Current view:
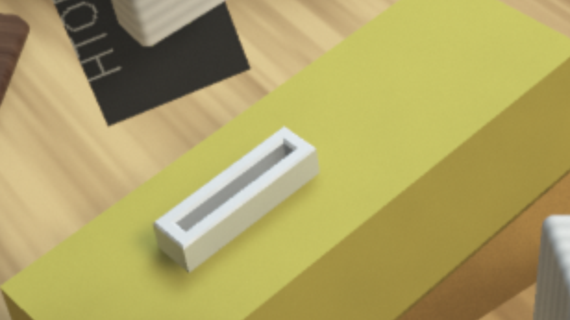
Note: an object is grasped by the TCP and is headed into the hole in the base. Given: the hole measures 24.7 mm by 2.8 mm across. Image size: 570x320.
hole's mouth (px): (235, 184)
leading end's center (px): (178, 95)
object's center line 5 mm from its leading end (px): (168, 69)
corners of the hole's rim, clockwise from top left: (174, 221), (283, 140), (294, 148), (185, 229)
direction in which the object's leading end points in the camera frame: [0.33, 0.86, 0.39]
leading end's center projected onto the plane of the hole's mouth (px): (203, 208)
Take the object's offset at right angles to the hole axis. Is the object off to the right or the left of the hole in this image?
The left
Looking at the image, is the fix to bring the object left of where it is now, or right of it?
The fix is to bring it right.
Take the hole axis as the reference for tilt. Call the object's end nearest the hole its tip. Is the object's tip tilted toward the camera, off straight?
Yes.
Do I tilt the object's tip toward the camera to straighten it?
No.
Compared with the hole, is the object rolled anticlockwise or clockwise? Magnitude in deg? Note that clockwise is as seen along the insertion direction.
clockwise, 27°
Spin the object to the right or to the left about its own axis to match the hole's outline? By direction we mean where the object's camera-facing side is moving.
right
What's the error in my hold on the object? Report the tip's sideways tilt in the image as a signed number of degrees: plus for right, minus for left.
9°
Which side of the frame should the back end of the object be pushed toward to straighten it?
Right
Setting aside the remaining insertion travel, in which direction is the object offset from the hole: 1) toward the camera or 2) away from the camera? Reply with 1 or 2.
1
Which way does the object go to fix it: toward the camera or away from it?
Away from the camera, 4 mm.
